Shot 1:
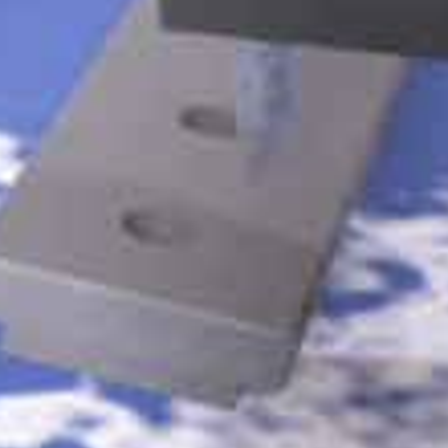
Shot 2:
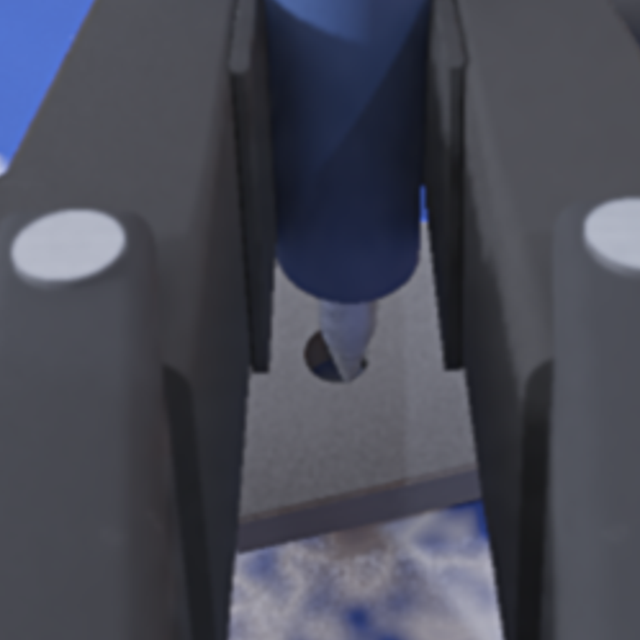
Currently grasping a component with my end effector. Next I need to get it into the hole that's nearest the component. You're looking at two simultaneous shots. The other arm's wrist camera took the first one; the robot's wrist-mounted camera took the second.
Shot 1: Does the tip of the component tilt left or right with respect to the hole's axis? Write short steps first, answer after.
Tip at (254, 182)
10 mm back along its center line: (267, 59)
If it were straight, that would be at (278, 63)
The difference has a component of 11.4 px left
At about 13.62 px/mm, that's 11.4 / 13.62 = 0.8 mm
Its upper end leans asin(0.8 / 10) = 5° that way, so its tip points right
So: Right
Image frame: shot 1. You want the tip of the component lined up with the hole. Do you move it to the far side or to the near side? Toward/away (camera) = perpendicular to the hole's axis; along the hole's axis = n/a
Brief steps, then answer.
Shot 1: tip at (254, 182), hole at (158, 226)
Shot 2: tip at (348, 379), hole at (337, 353)
Let g be the gap along the axis, d the offset away from shot 1's camera, and s the offset to the right in shot 1
s ≈ 6.5 mm
In shot 1 it looks 4.6 mm out along the axis: 0.89 g + 0.46 d - 0.01 s = 4.6
In shot 2 it looks 0.8 mm across the axis (right is positive): 0.94 d + 0.34 s = 0.8
Solving: g = 6.0 mm, d = -1.5 mm
So: Far side
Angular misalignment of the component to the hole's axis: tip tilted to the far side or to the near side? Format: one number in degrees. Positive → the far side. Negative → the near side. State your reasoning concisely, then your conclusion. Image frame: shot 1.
If it were straight, the component would be seen about 64° from end-on
It's seen about 67° from end-on
Its upper end leans 67 - 64 = 3° to the far side, so its tip points to the near side
So: -3
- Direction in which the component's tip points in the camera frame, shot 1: [-0.02, 0.90, 0.44]
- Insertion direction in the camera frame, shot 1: [-0.09, 0.86, 0.50]
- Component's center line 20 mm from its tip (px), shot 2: (347, 195)
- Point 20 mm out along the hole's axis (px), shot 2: (332, 200)
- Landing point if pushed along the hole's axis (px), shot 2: (349, 421)
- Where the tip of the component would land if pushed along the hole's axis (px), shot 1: (240, 250)
